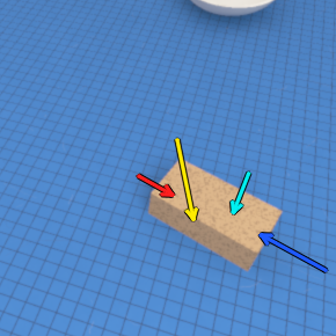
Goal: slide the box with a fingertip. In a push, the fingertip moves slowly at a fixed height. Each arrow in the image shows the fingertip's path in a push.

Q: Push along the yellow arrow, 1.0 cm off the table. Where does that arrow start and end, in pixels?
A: From (177, 139) to (193, 219)

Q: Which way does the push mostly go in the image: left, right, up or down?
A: down

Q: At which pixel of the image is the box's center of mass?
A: (212, 212)

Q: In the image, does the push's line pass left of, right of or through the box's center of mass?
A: Left of it

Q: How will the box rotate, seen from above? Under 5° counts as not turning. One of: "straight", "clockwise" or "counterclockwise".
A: counterclockwise
